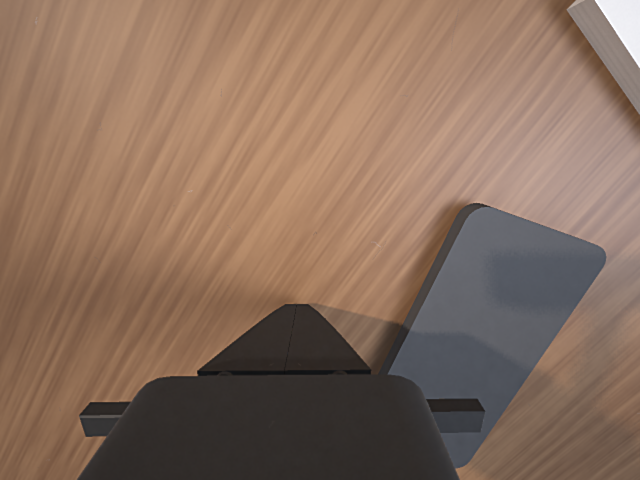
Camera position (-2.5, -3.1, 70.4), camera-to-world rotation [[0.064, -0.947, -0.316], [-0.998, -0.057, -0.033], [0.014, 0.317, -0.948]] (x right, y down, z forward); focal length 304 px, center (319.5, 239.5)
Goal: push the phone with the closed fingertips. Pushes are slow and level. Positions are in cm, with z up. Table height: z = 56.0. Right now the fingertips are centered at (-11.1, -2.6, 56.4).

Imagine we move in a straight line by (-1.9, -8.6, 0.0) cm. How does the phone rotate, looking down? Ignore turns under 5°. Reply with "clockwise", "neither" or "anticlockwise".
neither
